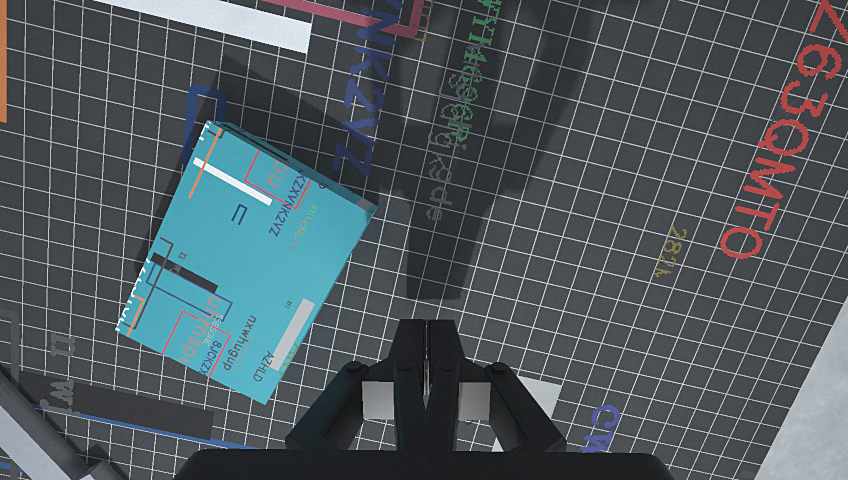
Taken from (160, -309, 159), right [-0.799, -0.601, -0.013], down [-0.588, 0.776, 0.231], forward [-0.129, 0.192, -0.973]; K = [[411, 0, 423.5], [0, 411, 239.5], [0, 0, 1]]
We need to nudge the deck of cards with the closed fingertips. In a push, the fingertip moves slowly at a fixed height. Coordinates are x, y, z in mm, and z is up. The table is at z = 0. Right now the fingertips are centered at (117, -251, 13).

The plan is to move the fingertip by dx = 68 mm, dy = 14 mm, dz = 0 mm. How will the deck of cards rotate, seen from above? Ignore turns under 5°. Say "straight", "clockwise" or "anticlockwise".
anticlockwise
